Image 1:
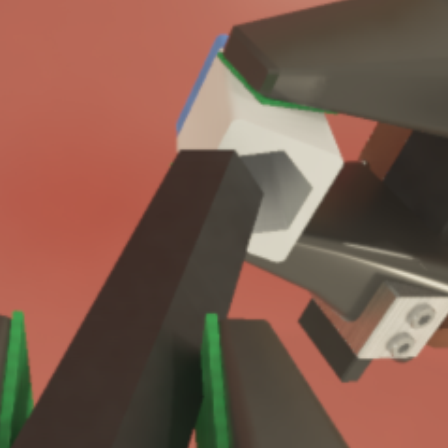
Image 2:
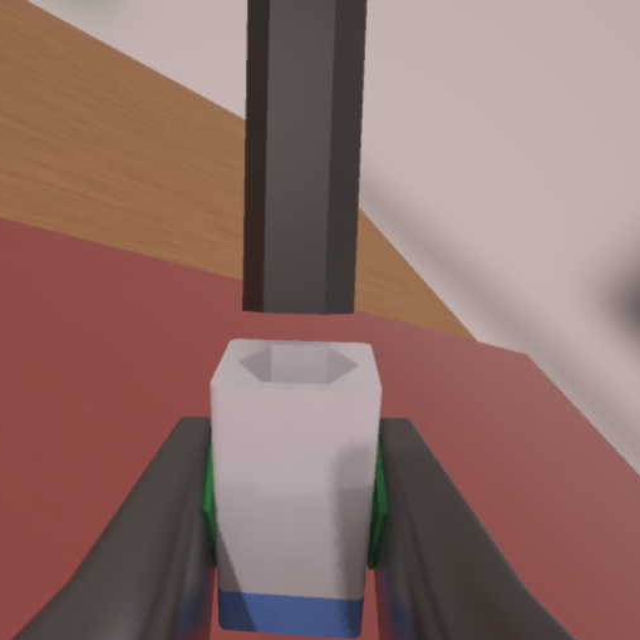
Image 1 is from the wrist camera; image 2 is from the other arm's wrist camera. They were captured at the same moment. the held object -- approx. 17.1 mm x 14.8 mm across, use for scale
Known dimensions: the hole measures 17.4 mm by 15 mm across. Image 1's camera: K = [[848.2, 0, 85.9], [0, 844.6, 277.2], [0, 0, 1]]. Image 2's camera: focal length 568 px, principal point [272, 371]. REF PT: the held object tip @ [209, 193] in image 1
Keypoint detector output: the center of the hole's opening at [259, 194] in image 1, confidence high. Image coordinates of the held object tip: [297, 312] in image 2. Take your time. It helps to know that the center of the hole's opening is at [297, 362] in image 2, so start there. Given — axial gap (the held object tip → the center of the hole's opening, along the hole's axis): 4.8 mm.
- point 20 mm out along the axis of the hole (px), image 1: [272, 261]
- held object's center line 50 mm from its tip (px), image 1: [131, 373]
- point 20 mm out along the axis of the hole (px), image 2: [301, 216]
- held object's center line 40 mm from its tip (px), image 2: [305, 31]
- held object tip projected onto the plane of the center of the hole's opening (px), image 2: [296, 342]
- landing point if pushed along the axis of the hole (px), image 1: [207, 178]
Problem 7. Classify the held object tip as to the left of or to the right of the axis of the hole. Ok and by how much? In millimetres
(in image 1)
left, 7.8 mm
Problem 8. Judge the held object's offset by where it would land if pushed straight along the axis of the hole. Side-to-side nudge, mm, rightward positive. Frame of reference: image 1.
7.8 mm
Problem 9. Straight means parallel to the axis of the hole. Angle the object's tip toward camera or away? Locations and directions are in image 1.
toward
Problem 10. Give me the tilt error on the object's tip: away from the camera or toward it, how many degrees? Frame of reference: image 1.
Away from the camera, 7°
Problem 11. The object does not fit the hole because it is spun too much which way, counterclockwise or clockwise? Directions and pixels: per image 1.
clockwise
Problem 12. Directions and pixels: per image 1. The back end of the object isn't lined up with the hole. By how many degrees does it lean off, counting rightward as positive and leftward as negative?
-12°
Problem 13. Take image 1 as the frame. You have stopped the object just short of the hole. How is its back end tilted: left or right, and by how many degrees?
Left, 12°
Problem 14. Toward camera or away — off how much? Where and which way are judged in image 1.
4.5 mm toward the camera.
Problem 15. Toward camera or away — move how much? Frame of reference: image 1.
4.5 mm away from the camera.
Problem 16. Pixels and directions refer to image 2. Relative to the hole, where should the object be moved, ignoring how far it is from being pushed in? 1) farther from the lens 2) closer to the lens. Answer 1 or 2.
2
